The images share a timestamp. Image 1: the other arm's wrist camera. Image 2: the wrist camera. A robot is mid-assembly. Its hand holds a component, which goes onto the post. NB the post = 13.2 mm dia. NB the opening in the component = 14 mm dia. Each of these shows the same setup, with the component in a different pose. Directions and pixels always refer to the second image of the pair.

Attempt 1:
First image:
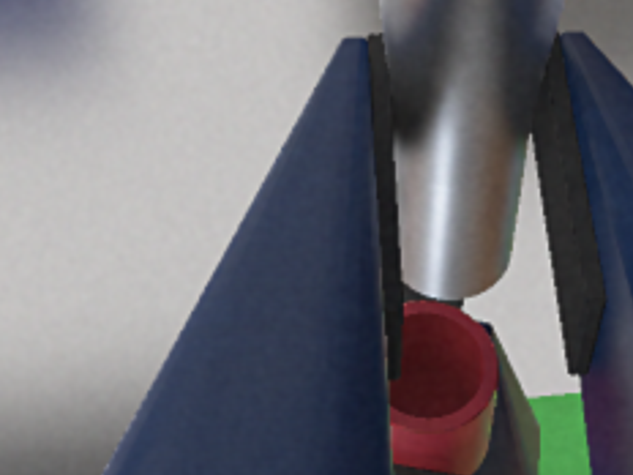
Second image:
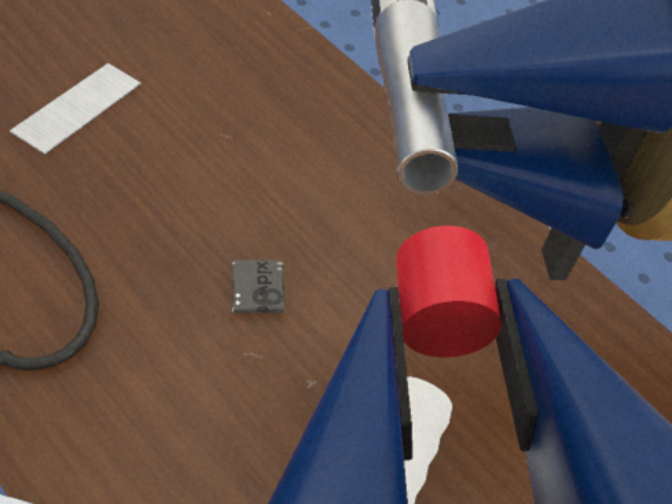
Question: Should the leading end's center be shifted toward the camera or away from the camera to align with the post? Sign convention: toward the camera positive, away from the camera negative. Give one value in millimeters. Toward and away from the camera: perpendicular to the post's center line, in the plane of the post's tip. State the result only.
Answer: -1.5

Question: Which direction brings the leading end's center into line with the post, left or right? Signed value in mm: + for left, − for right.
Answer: 0.3
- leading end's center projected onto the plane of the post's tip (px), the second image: (428, 167)

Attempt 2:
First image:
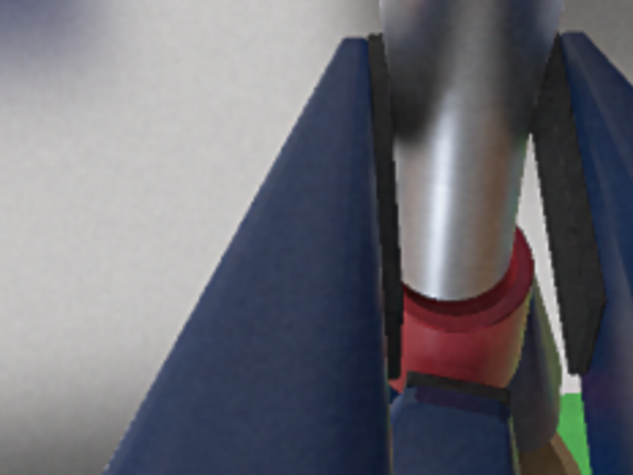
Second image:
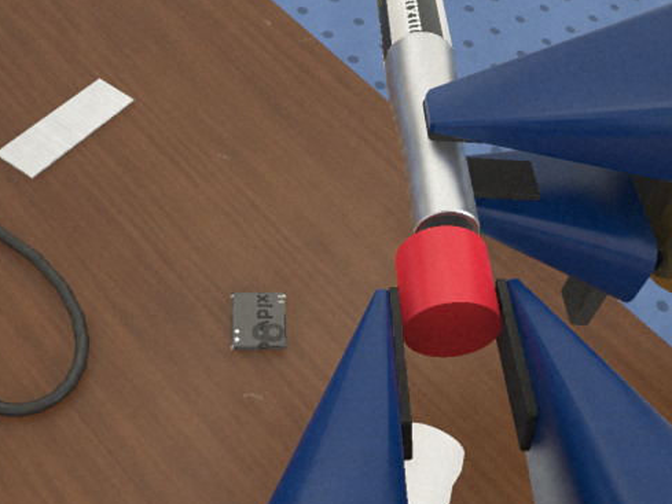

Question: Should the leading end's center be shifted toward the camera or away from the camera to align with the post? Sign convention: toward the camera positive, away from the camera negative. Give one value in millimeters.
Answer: 0.4

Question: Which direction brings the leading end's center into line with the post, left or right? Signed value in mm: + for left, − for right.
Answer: -1.7
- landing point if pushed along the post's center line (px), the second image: (437, 236)

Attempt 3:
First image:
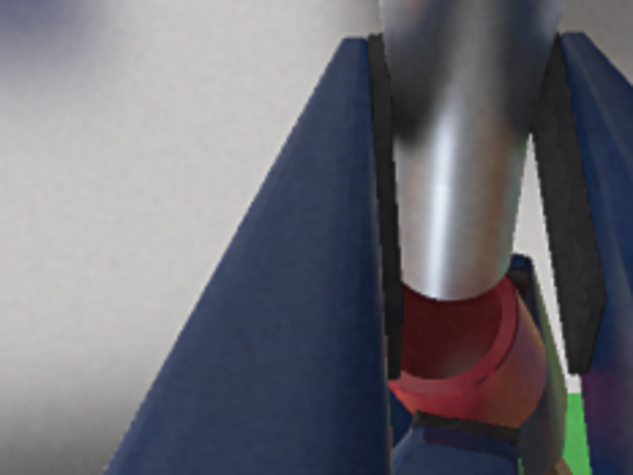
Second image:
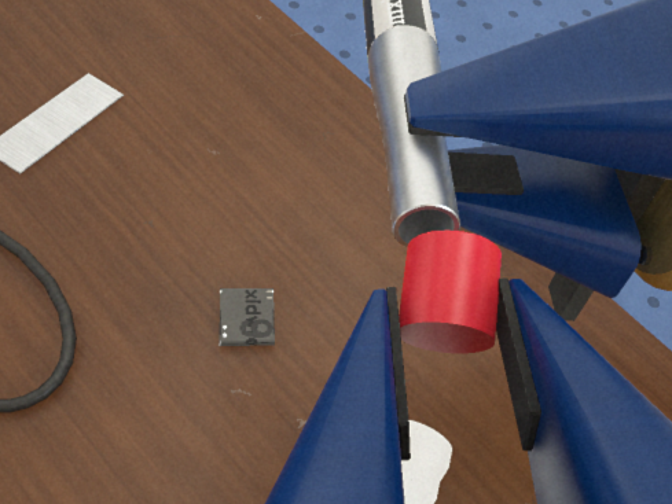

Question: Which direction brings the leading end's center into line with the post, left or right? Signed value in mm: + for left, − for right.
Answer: 4.6
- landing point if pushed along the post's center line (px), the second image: (450, 225)

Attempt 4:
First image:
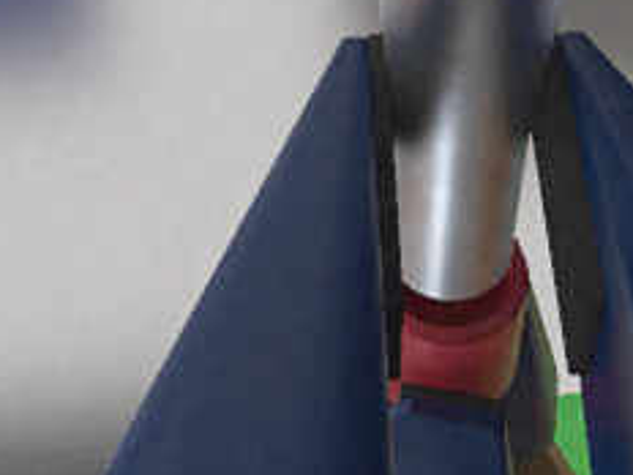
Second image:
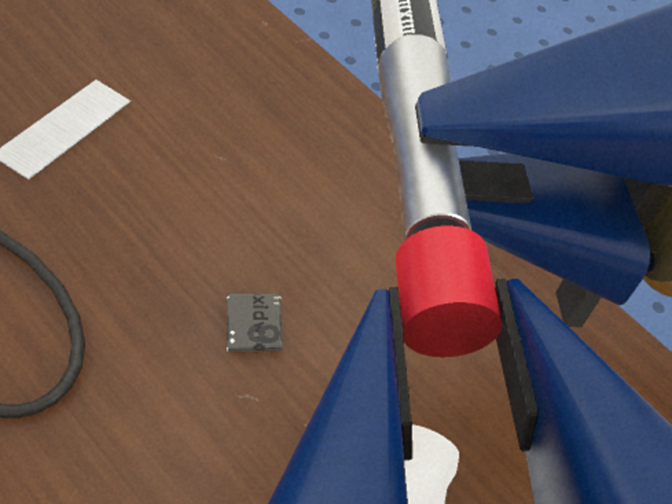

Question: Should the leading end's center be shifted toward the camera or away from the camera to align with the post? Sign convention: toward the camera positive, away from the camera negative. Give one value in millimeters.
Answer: 0.1
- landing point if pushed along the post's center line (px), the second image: (438, 237)

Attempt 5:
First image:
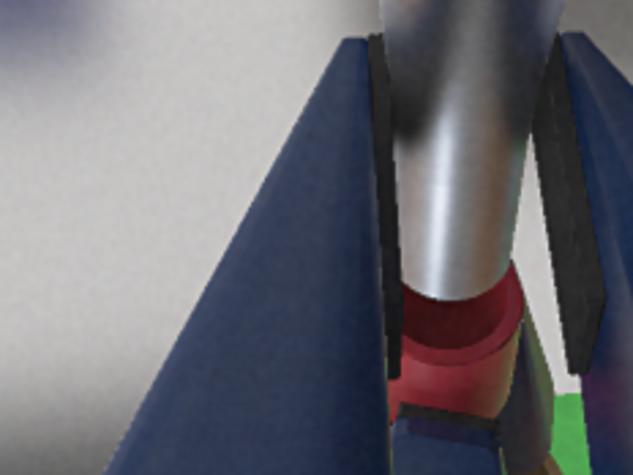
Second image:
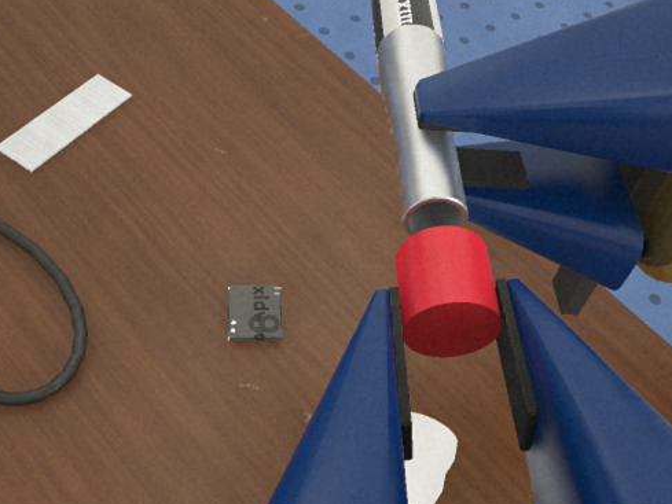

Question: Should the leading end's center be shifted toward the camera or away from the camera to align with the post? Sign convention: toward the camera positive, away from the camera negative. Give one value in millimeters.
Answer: 0.0

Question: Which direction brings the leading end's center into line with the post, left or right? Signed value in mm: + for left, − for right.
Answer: 0.0
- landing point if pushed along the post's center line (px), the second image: (435, 220)

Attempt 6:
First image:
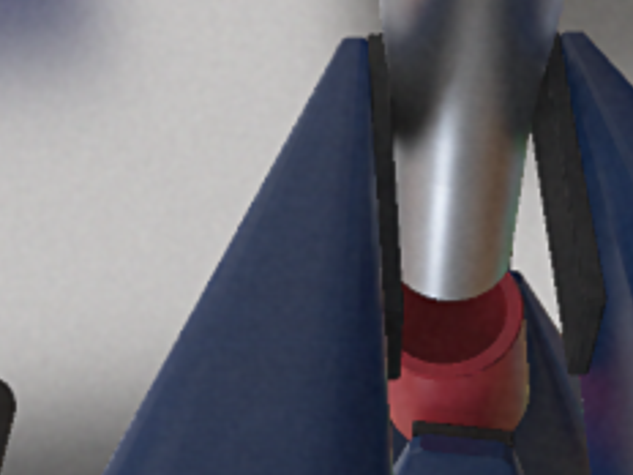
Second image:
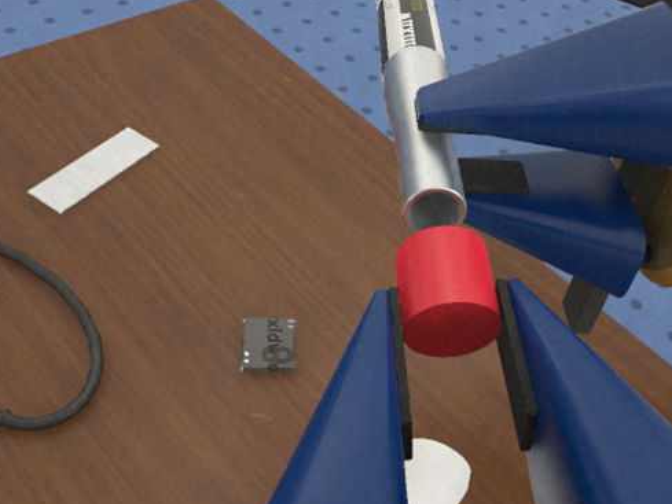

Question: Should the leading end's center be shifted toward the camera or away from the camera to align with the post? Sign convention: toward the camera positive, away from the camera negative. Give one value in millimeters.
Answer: 0.2
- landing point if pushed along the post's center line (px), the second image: (434, 214)
